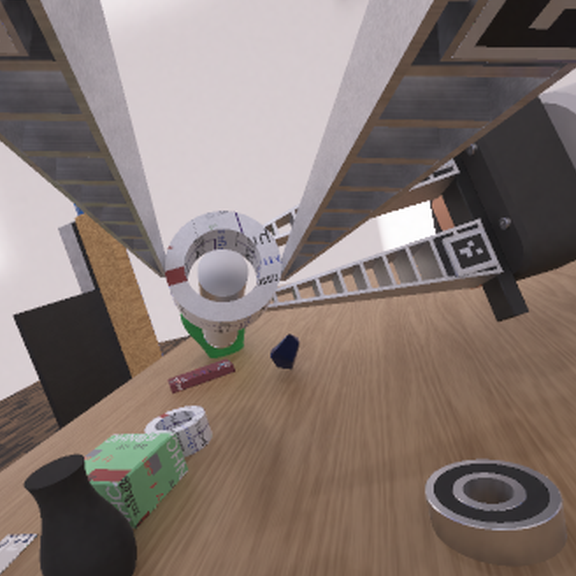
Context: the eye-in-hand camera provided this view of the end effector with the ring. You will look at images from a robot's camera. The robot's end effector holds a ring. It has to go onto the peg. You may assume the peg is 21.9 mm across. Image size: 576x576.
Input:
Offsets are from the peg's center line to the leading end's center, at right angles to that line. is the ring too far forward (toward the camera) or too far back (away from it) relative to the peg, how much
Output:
too far forward, 11 mm

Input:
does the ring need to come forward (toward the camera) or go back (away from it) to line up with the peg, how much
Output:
back, 11 mm

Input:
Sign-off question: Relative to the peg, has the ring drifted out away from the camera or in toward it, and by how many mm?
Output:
In toward the camera, 11 mm
